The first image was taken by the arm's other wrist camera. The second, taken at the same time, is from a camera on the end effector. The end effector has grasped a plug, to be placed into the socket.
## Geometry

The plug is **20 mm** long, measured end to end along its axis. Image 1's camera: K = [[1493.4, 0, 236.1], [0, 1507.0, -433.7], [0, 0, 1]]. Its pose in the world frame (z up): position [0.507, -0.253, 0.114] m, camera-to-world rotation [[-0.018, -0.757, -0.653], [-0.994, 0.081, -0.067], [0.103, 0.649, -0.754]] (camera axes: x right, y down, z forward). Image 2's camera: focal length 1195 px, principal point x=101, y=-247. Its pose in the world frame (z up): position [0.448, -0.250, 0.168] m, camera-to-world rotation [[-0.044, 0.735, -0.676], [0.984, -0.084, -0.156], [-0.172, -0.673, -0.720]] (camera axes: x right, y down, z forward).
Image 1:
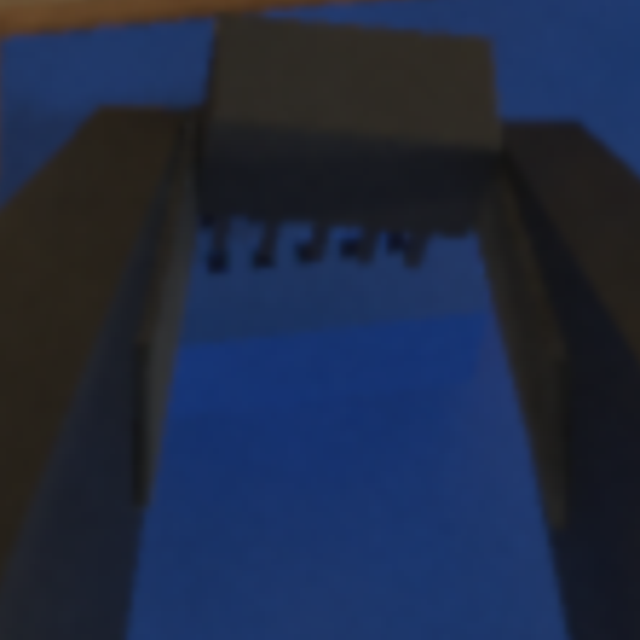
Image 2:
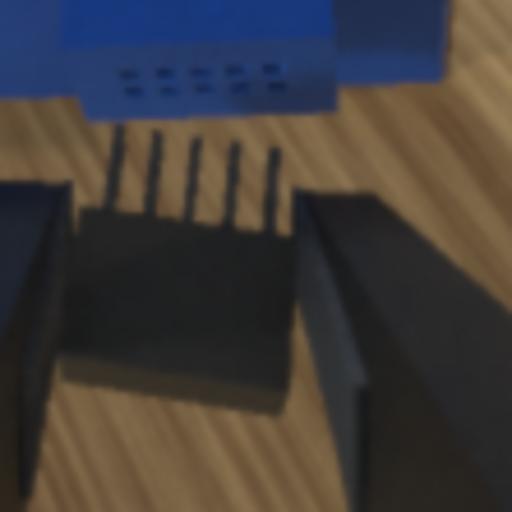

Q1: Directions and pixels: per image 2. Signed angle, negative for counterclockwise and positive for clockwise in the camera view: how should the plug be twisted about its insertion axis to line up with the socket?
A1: -9°
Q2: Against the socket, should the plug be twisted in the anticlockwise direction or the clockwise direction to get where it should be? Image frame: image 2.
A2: anticlockwise
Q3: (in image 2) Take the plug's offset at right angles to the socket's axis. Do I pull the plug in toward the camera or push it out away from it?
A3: Push it out away from the camera, 4.1 mm.
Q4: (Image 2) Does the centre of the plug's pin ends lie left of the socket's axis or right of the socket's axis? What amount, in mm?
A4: 0.7 mm left
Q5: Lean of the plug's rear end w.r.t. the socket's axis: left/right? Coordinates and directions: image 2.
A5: left
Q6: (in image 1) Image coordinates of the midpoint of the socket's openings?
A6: x=302, y=228
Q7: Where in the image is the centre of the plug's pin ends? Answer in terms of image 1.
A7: x=315, y=229
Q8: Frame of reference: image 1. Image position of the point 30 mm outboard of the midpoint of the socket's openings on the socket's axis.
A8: x=308, y=11
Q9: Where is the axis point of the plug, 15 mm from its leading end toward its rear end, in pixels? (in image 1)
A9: x=344, y=120
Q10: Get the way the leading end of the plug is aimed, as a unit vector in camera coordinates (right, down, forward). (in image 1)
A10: [-0.09, 0.76, 0.64]
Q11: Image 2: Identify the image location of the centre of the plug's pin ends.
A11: x=196, y=146
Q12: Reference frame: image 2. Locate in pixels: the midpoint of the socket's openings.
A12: x=203, y=82
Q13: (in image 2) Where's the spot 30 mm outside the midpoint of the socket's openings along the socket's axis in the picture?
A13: x=207, y=420
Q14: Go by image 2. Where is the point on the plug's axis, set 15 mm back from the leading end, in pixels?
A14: x=177, y=318
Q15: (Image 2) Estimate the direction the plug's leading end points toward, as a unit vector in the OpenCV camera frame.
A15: [0.15, -0.74, 0.65]
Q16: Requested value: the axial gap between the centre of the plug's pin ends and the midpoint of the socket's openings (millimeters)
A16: 8.5
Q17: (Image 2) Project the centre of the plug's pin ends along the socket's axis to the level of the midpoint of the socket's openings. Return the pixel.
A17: x=195, y=61
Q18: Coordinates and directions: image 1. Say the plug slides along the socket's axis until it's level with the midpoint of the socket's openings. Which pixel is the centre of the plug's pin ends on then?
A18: x=313, y=281
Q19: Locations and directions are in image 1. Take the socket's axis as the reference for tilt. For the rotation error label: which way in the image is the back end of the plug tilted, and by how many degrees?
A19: Right, 6°
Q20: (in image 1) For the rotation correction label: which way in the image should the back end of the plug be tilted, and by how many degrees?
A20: Left, 6°
